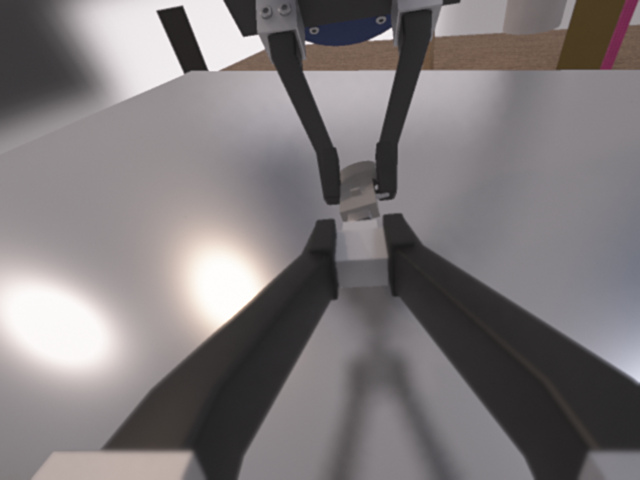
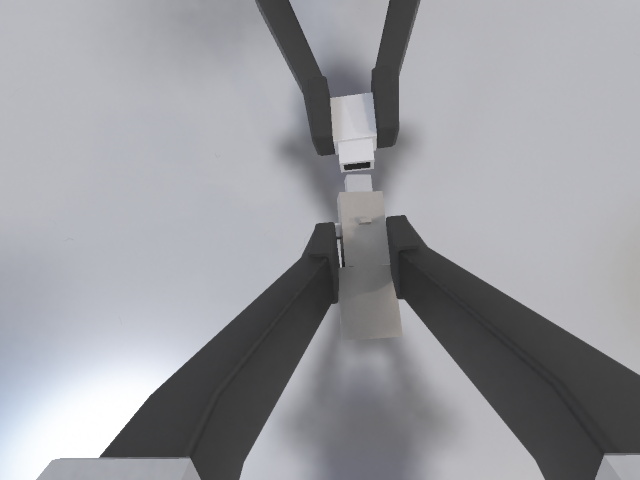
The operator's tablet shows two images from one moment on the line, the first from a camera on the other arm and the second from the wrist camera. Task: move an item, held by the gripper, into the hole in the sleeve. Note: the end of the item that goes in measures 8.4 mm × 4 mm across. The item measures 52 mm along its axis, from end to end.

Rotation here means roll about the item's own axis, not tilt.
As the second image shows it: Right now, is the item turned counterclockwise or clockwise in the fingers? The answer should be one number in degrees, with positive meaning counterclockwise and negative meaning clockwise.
-13
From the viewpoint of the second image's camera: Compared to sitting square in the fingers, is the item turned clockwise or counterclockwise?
Clockwise
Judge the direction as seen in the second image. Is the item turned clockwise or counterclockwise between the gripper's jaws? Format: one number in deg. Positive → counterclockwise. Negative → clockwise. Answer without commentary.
-13
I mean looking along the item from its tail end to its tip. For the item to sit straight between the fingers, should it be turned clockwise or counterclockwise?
Counterclockwise
